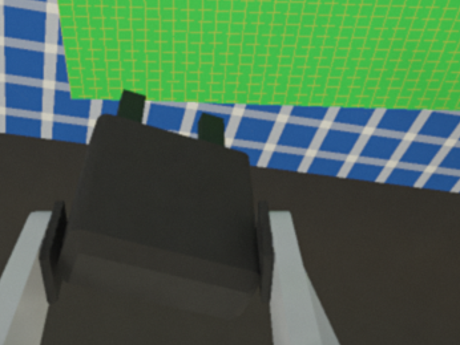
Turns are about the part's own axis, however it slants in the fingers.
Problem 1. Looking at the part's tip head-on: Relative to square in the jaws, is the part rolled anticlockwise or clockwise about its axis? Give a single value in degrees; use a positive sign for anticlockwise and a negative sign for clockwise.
19
